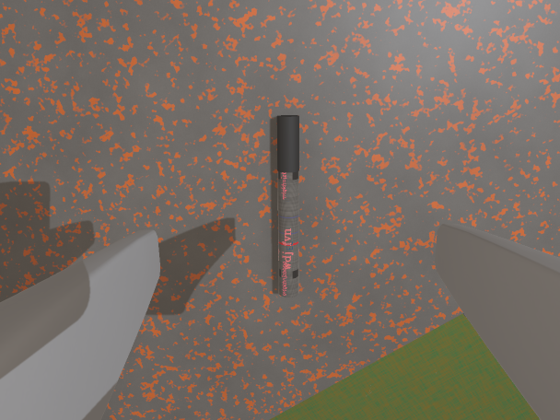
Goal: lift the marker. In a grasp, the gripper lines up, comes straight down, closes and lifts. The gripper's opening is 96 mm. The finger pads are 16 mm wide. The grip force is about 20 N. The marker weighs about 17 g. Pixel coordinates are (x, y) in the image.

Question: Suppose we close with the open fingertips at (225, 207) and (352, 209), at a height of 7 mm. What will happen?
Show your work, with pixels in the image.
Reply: Way in: clear.
The fingers overlap it by 9 mm from their tips.
Width at the pads: 16 mm
Once gripped, the pads press on it head-on.
Weight: about 17 g
Center of mass: (288, 208), 0 mm horizontally from the middle of where it's gripped
The pads can hold that.
Answer: It's held firmly, and lifts cleanly.
